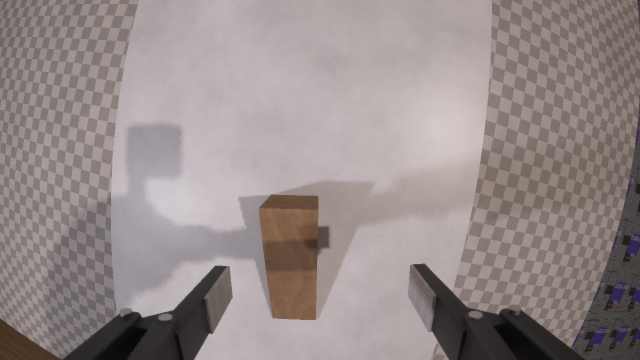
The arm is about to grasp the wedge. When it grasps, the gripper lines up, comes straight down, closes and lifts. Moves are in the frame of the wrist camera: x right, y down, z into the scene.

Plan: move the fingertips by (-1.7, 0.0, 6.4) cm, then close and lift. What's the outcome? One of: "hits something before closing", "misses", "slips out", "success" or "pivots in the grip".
success

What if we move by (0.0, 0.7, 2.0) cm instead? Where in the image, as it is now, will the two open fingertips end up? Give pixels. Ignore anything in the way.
(242, 282) and (398, 280)

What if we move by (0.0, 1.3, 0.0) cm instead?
(233, 307) and (406, 305)
